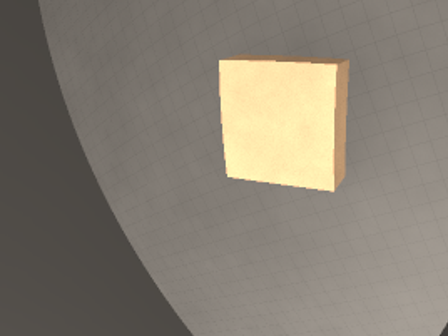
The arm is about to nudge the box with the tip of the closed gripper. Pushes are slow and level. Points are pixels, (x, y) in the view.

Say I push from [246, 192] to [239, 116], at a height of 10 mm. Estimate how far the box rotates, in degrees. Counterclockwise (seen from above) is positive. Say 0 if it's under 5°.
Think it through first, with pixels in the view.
In the view, it goes mostly up.
The center of mass is at [282, 119].
The push's line passes left of the center of mass.
Pushing up, left of the center of mass, turns it clockwise.
Answer: -34
